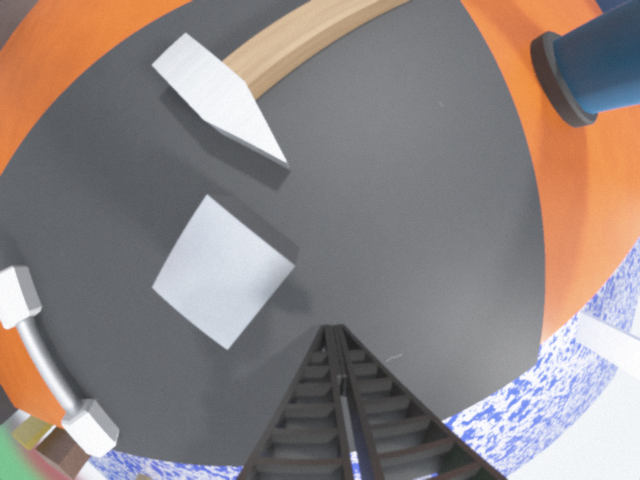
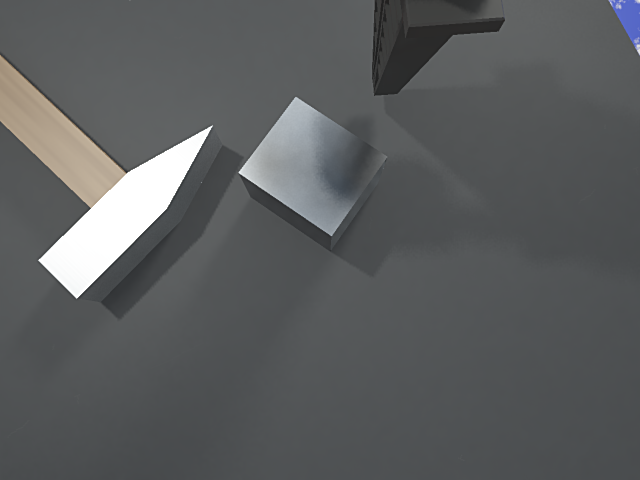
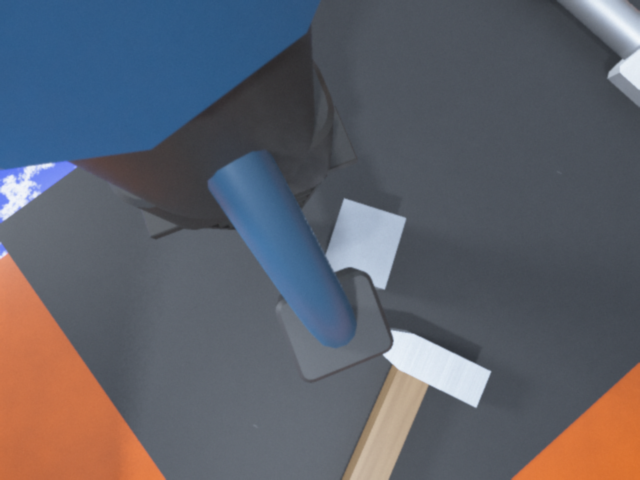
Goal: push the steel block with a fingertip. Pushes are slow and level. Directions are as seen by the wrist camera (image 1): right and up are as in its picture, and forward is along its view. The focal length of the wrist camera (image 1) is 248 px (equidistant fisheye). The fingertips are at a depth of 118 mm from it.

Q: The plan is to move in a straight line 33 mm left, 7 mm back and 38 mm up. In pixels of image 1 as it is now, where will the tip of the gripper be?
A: (260, 259)

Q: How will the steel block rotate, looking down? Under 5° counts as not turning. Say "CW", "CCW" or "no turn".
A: CCW

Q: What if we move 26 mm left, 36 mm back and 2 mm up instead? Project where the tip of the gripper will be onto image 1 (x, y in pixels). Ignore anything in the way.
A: (267, 362)
